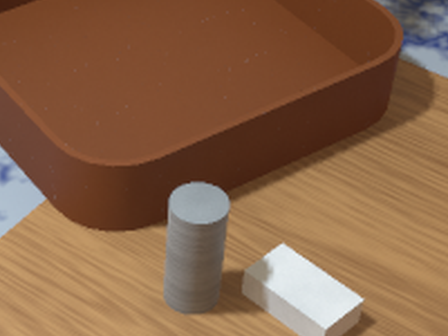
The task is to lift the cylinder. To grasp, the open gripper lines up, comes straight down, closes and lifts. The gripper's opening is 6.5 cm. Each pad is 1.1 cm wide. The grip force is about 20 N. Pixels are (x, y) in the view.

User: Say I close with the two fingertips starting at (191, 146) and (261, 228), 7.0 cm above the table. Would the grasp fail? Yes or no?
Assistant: Yes
